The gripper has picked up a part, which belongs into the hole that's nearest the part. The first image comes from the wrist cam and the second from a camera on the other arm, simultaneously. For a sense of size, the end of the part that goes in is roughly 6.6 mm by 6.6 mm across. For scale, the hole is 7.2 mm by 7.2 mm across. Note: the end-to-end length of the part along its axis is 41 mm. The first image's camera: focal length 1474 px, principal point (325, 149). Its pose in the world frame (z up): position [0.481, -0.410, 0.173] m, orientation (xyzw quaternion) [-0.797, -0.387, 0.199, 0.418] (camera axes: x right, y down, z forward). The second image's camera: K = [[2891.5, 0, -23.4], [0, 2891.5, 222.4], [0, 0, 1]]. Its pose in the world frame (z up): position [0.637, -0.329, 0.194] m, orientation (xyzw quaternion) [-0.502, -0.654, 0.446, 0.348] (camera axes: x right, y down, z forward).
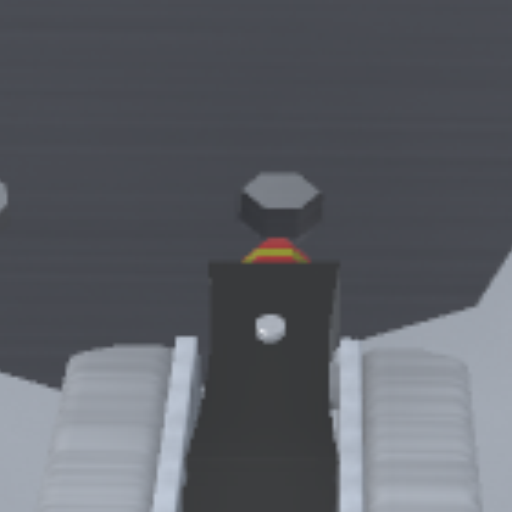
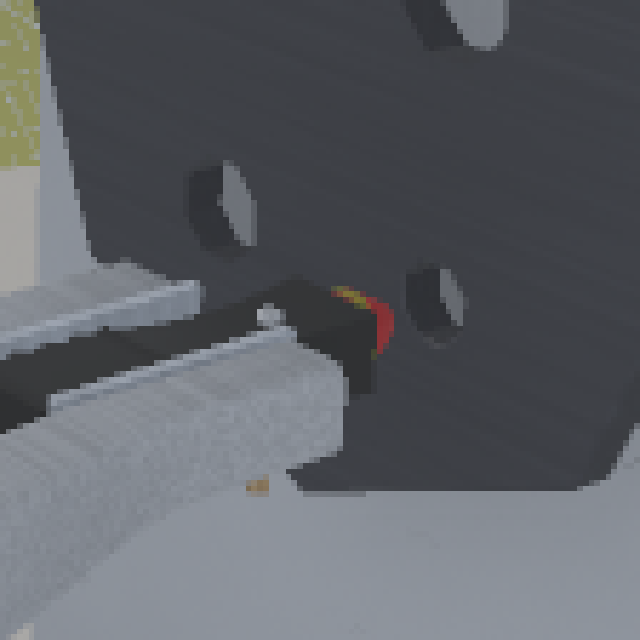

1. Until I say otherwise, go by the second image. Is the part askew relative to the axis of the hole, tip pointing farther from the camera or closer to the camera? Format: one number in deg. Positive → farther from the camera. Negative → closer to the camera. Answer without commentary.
0.0
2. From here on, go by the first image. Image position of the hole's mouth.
(280, 208)
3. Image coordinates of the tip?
(277, 252)
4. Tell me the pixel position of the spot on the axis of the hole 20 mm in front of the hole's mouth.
(270, 367)
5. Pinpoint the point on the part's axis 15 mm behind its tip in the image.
(270, 377)
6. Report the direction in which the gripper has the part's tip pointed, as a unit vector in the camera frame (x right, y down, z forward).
[0.01, -0.57, 0.82]
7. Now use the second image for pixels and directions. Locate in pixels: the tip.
(382, 318)
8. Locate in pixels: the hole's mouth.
(432, 303)
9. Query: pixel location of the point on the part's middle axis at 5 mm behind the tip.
(340, 331)
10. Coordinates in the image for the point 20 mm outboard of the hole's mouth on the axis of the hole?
(262, 355)
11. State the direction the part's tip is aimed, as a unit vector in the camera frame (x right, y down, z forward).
[0.81, -0.21, 0.55]
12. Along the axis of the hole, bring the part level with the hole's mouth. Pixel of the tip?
(432, 303)
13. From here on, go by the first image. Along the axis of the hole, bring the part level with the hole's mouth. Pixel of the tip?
(280, 208)
